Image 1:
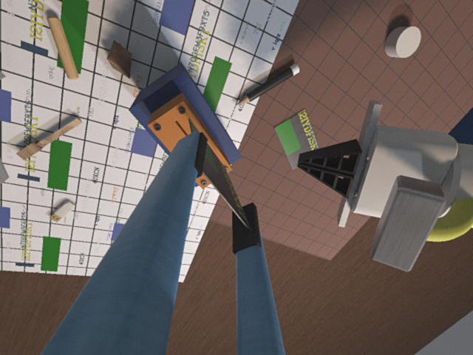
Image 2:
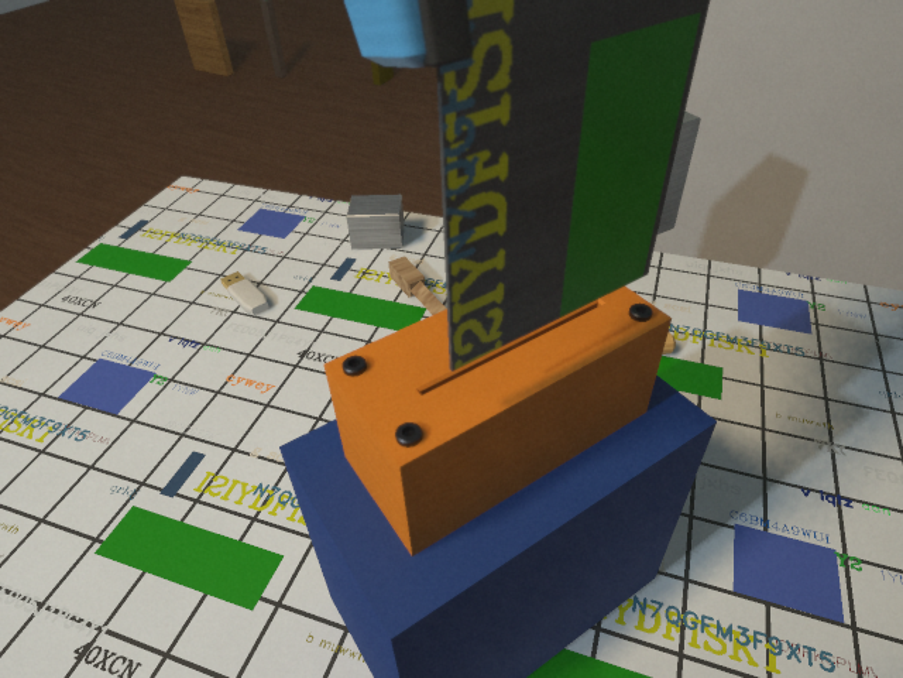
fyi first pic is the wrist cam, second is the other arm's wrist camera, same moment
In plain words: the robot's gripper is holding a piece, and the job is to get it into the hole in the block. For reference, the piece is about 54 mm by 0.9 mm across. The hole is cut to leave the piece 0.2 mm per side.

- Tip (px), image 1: (208, 144)
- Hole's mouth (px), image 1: (194, 145)
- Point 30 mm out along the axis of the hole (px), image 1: (198, 160)
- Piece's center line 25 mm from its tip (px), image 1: (212, 157)
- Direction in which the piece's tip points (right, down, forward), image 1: [-0.23, -0.48, 0.85]
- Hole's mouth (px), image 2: (517, 343)
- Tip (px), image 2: (556, 318)
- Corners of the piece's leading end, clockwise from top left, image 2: (455, 366), (640, 275), (643, 277), (458, 369)
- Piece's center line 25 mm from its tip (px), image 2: (567, 216)
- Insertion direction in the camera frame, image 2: [0.03, 0.74, 0.67]
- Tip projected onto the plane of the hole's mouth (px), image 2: (550, 371)
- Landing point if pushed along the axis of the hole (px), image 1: (205, 138)
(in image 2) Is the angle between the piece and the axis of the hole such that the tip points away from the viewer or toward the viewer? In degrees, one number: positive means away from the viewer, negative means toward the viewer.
0
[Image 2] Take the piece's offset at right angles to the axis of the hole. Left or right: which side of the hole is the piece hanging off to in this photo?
right
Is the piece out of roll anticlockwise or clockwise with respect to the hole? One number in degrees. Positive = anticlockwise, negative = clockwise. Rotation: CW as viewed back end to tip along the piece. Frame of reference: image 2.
0
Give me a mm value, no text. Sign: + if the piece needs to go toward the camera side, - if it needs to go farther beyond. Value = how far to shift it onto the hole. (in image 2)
-8.6
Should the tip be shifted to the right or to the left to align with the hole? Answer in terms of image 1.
Left
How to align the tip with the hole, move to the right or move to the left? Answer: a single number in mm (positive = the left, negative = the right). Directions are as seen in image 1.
11.1
